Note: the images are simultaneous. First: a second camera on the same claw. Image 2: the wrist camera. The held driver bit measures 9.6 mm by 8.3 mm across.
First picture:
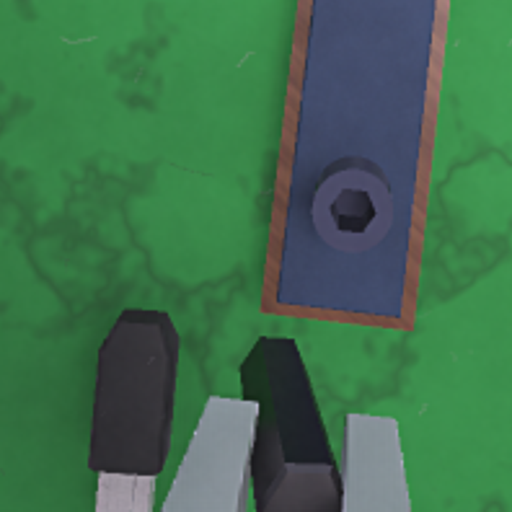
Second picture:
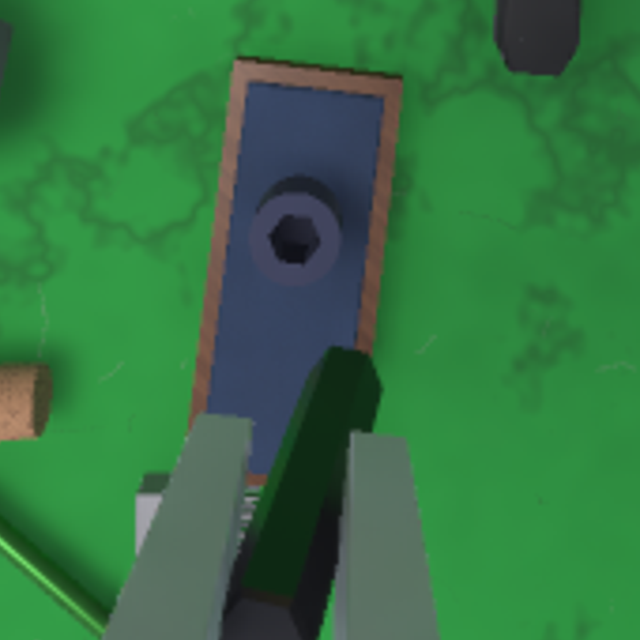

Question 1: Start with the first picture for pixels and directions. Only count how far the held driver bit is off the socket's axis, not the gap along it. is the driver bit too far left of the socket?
yes

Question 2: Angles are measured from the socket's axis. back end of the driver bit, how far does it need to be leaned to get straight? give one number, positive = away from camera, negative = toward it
+7.1°

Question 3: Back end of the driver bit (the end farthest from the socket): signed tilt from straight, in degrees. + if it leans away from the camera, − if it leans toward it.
-7.1°

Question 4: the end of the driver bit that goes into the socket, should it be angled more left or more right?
right

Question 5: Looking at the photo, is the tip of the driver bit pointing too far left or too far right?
It's pointing too far left.

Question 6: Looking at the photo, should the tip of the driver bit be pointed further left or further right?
It should be pointed further right.

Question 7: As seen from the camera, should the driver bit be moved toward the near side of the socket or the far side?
near

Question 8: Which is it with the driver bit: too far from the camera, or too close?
Too far from the camera, 5 mm.
